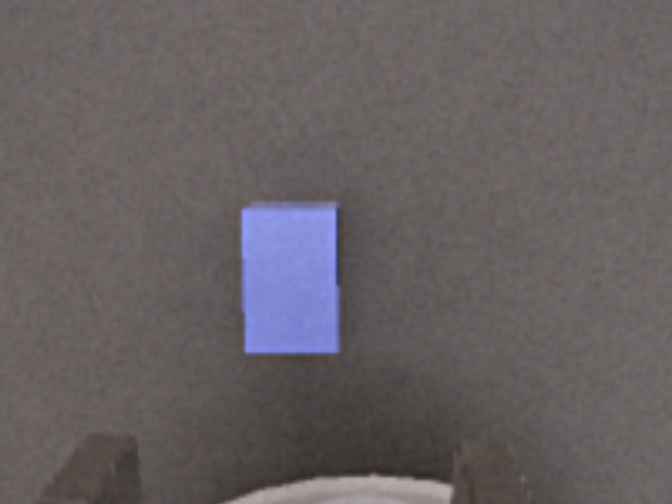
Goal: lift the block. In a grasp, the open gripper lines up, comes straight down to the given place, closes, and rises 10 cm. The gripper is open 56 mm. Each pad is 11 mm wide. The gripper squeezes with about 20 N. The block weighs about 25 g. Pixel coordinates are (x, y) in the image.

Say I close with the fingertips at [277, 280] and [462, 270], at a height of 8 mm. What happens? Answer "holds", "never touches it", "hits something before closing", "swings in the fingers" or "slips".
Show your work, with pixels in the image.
Way in: a finger hits the block at [265, 271].
Answer: hits something before closing
